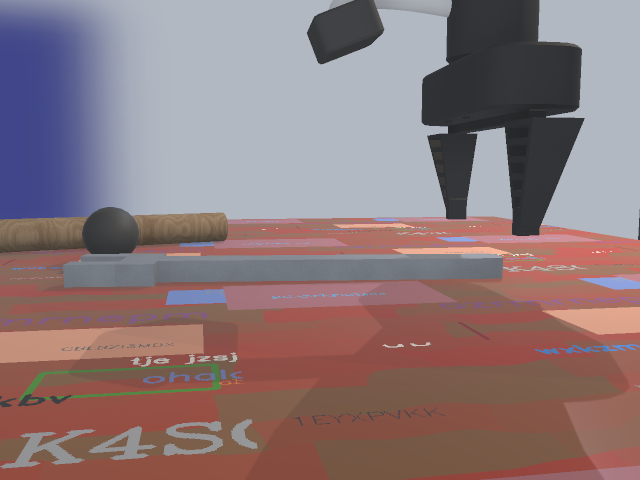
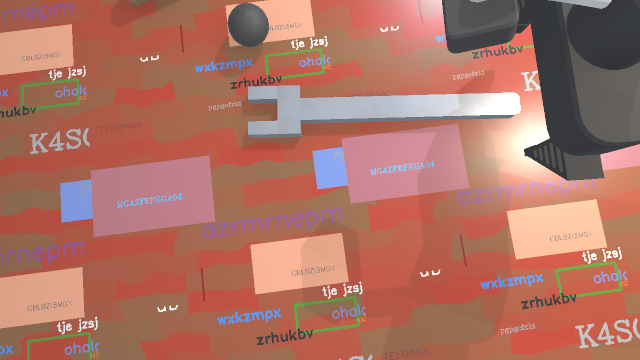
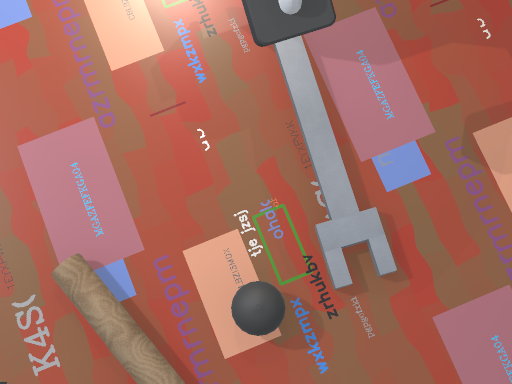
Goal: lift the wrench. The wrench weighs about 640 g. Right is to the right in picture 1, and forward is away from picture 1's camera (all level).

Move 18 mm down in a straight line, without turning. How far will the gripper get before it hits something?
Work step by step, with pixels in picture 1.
Path of the gripper's tip: [486, 225] to [485, 254]
Height above the table: 31 mm to 13 mm
Nothing is in the way.
Answer: All the way
